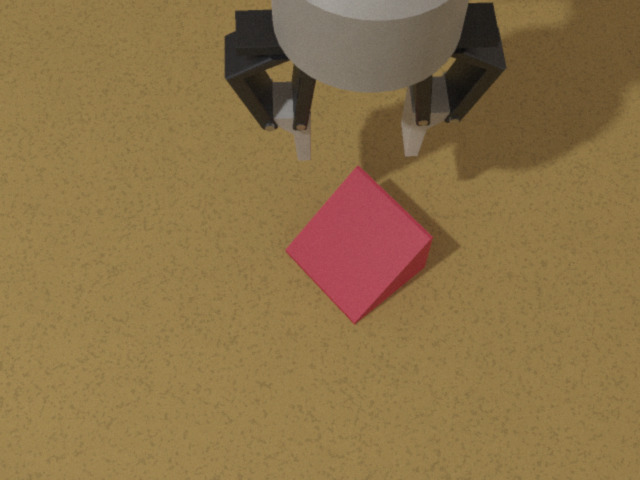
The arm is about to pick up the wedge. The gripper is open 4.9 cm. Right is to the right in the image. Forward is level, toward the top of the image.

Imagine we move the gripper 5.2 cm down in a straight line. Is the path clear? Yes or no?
Yes
